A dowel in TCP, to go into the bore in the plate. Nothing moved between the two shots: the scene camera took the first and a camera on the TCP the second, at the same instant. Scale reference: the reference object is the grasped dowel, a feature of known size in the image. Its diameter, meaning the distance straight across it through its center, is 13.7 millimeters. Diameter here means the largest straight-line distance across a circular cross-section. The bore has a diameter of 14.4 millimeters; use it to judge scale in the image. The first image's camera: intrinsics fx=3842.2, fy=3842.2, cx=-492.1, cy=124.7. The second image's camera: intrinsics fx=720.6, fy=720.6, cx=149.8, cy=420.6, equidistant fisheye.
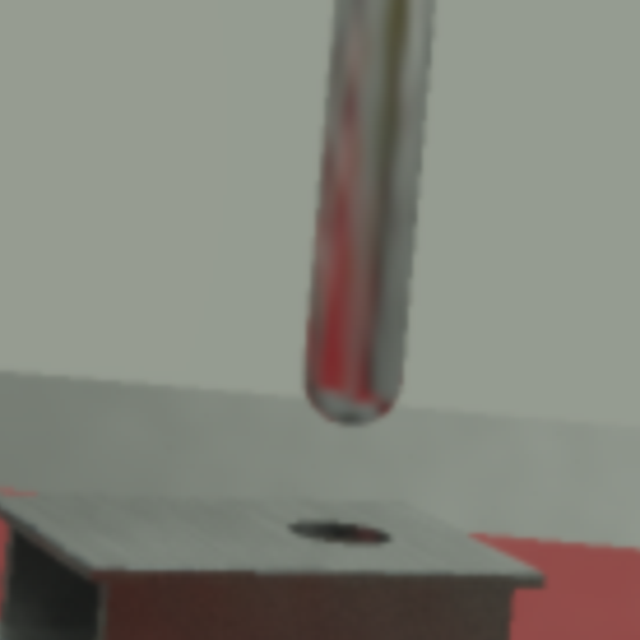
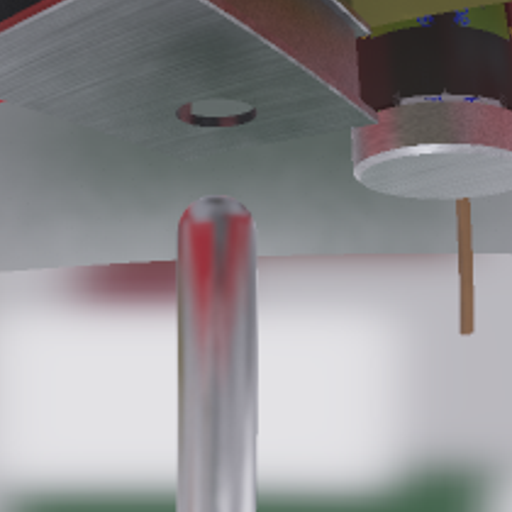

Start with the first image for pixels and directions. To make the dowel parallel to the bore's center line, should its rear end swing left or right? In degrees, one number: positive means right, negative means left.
0
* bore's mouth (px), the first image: (340, 533)
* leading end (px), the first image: (348, 425)
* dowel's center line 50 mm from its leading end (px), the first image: (378, 69)
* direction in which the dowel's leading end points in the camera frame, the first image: [-0.06, 0.99, 0.11]
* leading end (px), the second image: (216, 196)
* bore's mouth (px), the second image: (216, 113)
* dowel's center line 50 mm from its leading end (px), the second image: (216, 488)
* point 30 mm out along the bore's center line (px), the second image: (218, 279)
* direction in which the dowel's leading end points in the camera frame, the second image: [0.00, -1.00, -0.06]
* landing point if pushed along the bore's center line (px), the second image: (215, 113)
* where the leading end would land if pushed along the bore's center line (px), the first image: (338, 533)
